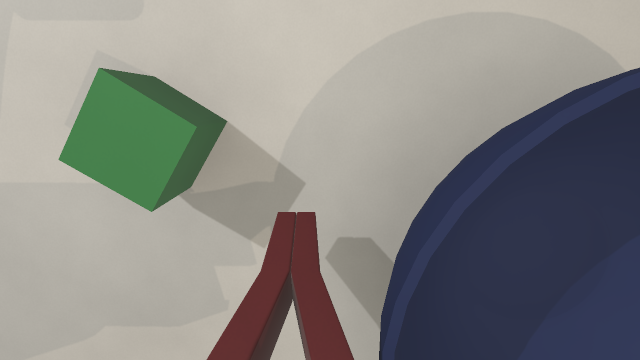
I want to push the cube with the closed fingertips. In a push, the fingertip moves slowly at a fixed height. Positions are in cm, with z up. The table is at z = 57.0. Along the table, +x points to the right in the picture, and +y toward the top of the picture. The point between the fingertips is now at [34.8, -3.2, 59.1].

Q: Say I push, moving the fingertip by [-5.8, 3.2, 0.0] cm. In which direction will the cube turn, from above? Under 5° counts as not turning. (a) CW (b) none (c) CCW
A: a
